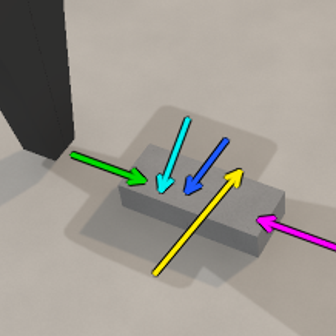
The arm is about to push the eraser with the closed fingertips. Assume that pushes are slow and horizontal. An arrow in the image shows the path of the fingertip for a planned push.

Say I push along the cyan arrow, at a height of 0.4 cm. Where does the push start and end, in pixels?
From [187, 119] to [161, 189]

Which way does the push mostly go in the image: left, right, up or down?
down

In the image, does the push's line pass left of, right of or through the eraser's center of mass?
Left of it

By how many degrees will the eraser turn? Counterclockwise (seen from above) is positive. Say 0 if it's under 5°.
31
